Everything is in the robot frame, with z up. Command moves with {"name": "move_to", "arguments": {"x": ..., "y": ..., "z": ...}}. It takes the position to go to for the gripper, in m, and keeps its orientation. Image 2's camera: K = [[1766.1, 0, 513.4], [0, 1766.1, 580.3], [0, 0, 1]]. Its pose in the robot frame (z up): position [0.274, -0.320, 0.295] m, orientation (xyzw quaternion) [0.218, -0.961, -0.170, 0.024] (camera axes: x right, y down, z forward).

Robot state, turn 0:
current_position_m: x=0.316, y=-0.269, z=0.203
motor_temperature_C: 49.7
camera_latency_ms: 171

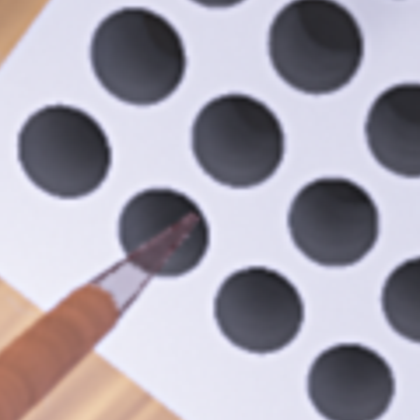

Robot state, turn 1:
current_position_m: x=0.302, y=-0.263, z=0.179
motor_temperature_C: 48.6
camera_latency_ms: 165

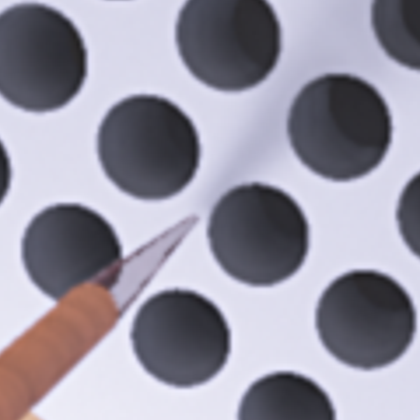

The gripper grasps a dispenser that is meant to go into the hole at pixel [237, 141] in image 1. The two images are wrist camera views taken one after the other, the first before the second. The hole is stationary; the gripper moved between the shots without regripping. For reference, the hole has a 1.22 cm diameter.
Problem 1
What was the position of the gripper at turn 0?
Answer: x=0.316, y=-0.269, z=0.203
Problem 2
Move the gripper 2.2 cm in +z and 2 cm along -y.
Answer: {"name": "move_to", "arguments": {"x": 0.302, "y": -0.283, "z": 0.201}}
